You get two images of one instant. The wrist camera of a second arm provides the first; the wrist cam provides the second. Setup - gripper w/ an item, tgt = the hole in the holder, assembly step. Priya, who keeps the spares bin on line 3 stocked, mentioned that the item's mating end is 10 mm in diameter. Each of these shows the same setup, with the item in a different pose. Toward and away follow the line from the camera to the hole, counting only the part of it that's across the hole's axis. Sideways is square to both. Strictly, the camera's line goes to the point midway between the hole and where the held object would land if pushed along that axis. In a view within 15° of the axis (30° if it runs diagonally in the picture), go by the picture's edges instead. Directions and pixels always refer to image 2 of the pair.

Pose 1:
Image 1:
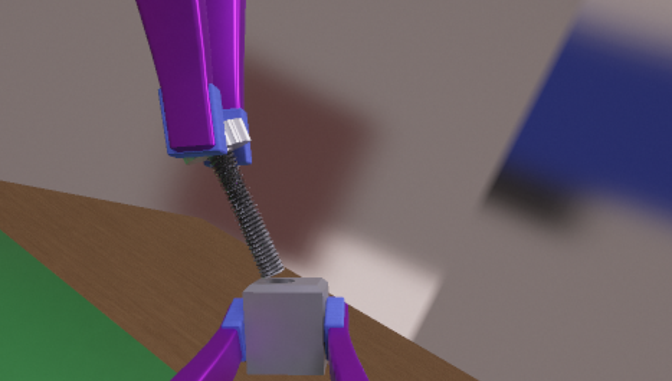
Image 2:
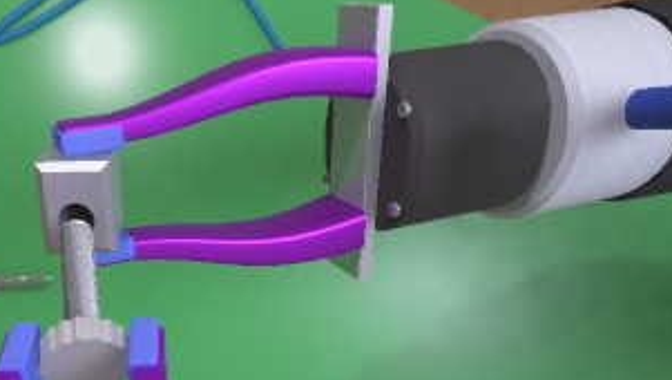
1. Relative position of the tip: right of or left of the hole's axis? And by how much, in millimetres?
Right, 1.1 mm
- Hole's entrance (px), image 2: [76, 221]
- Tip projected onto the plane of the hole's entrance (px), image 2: [77, 228]

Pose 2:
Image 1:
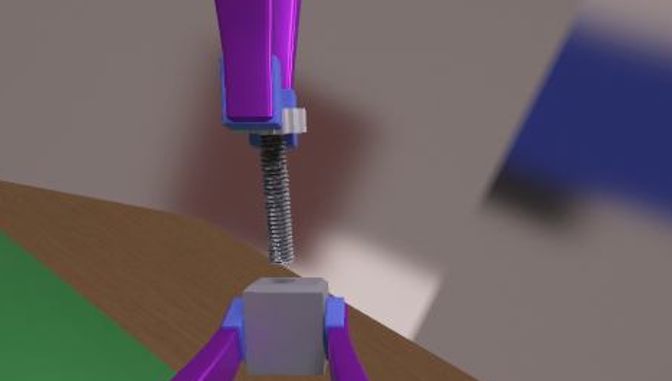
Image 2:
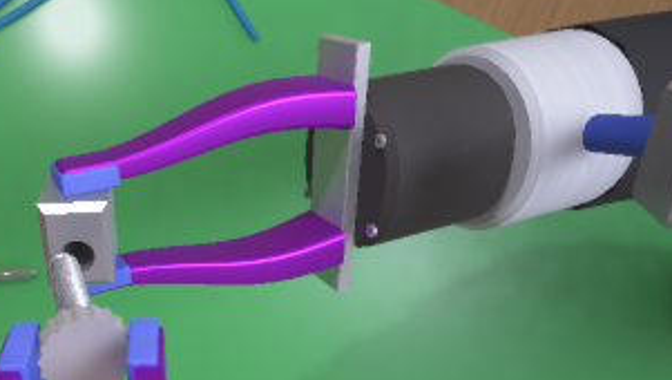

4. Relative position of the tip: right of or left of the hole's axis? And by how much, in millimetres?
Left, 3.7 mm
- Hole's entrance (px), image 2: [77, 256]
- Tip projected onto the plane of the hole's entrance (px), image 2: [65, 257]

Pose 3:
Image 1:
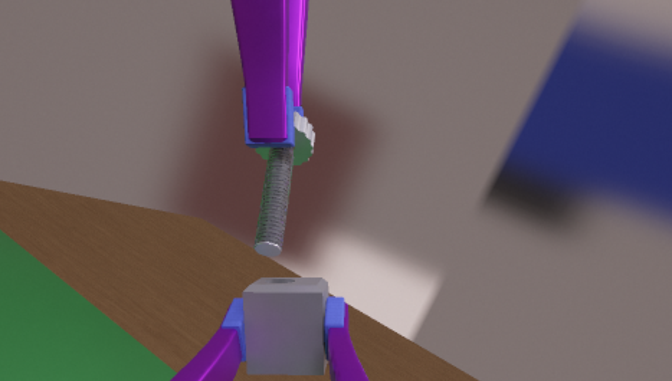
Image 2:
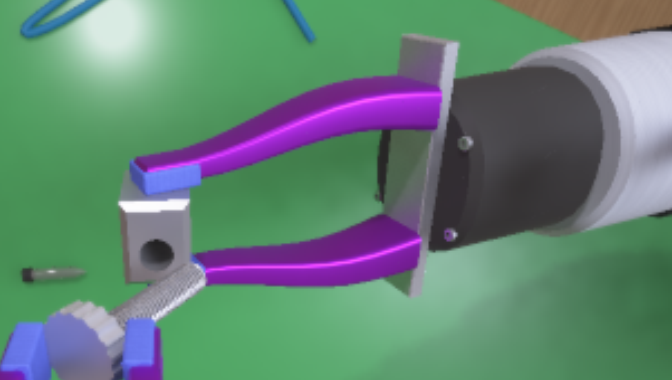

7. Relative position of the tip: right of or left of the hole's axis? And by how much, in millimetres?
Right, 11.5 mm
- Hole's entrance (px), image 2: [156, 255]
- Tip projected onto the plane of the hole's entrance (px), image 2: [192, 258]

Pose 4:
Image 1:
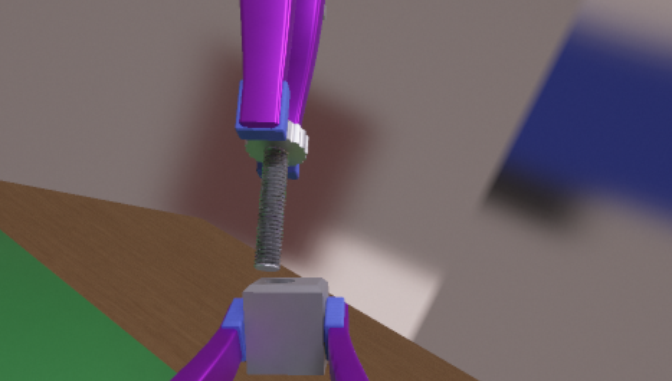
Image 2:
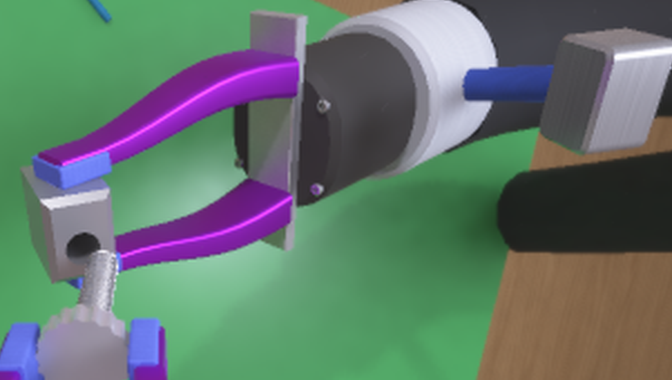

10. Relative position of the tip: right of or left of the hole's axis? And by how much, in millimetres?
Right, 4.7 mm
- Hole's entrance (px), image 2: [83, 249]
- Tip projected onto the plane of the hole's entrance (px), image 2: [98, 256]

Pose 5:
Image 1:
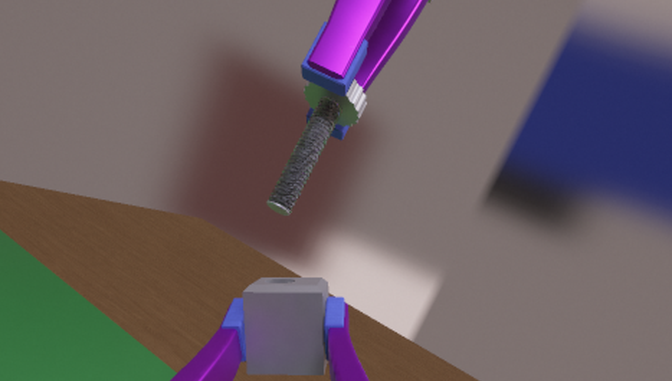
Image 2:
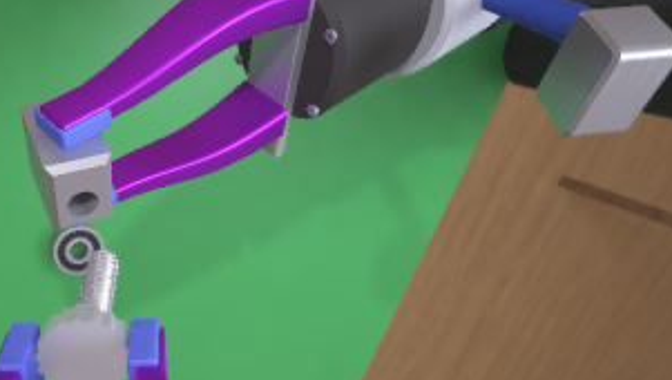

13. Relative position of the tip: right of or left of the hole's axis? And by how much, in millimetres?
Left, 1.4 mm
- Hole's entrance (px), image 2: [83, 204]
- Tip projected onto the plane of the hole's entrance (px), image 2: [79, 205]
